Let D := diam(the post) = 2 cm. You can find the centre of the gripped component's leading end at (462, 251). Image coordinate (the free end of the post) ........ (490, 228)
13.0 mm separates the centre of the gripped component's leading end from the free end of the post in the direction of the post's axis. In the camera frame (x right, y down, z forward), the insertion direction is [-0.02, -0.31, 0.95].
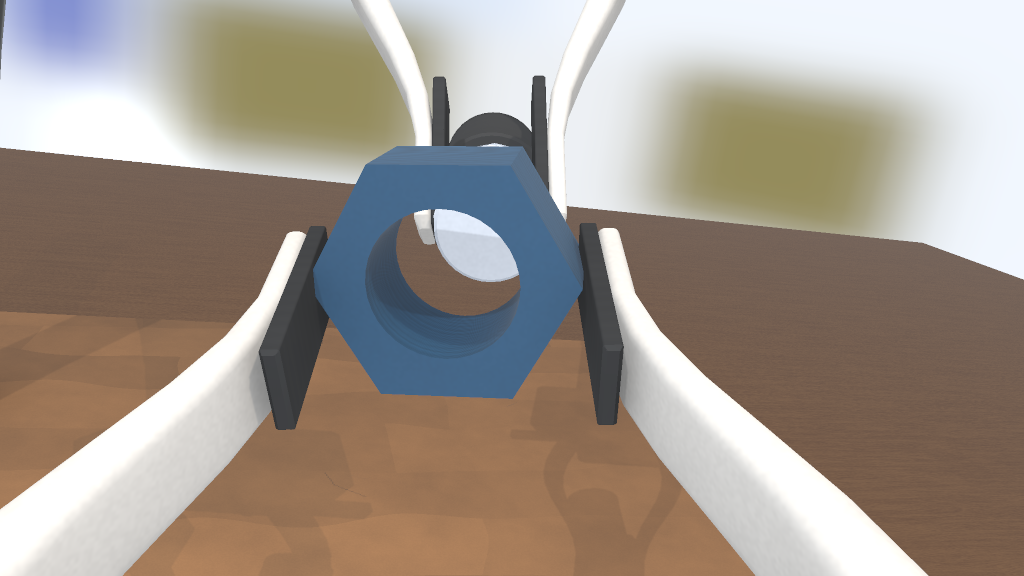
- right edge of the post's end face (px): (544, 228)
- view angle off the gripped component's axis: 18.3°
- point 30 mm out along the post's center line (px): (488, 281)
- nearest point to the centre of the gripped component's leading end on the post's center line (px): (489, 248)
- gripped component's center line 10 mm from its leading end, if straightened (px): (459, 270)
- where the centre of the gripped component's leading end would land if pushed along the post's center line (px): (466, 231)

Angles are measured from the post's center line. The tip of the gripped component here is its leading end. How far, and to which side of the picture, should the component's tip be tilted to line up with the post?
6.9° to the left

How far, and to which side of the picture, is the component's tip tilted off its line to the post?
6.9° to the right

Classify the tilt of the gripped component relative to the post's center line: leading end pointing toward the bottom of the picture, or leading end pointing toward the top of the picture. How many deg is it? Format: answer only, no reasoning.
0.4° up

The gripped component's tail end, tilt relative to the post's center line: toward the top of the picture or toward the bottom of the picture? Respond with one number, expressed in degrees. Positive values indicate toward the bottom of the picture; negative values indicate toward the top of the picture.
+0.4

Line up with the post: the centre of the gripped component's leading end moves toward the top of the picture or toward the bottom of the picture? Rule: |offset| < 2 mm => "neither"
neither

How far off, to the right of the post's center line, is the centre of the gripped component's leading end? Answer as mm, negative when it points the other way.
-4.1
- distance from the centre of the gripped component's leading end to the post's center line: 4.1 mm
